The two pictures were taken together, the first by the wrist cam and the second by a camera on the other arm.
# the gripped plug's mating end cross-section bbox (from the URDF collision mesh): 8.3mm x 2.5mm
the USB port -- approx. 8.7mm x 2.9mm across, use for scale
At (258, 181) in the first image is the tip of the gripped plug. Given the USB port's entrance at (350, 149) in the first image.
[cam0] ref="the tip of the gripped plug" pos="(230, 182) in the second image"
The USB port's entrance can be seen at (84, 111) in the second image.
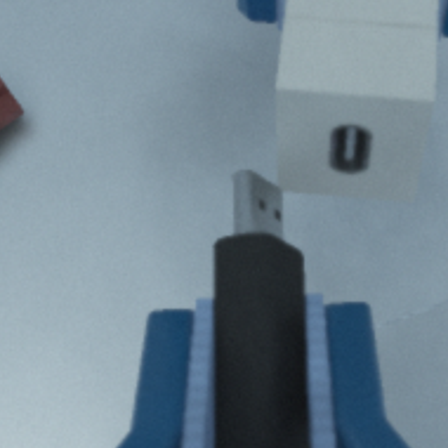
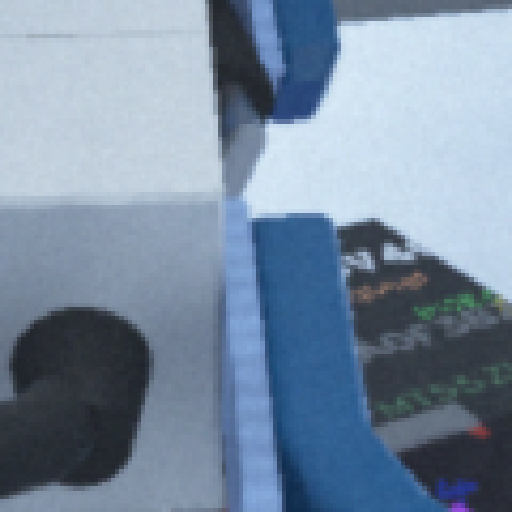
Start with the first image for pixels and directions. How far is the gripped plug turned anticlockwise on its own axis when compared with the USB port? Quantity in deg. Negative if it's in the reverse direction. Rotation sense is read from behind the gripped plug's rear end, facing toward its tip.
+25

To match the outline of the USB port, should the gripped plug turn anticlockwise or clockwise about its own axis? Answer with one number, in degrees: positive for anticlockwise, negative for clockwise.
-25

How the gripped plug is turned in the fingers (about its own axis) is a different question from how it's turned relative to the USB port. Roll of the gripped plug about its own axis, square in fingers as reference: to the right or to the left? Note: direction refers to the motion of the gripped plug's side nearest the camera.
left

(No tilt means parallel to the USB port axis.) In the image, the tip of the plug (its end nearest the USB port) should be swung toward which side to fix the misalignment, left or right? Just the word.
right

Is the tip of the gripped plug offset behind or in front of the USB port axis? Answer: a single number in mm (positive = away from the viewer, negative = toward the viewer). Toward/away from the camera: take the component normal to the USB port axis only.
+6.6

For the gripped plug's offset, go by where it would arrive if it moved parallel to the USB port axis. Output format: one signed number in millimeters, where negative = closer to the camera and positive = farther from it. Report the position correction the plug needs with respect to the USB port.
-6.6

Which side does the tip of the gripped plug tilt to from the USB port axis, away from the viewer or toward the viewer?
toward

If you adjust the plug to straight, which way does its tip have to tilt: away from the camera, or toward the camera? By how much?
Away from the camera, 8 degrees

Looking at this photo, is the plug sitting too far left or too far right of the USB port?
It's sitting too far left.

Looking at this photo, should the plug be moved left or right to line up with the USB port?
It should be moved right.
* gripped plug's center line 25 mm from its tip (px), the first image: (263, 432)
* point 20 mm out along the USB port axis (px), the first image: (334, 344)
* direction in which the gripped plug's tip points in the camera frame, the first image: [-0.05, -0.91, 0.40]
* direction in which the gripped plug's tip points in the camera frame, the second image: [0.19, 0.26, -0.95]
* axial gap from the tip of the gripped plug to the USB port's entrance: 1.0 mm
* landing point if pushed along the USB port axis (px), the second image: (231, 191)
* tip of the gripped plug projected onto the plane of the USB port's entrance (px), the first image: (259, 172)
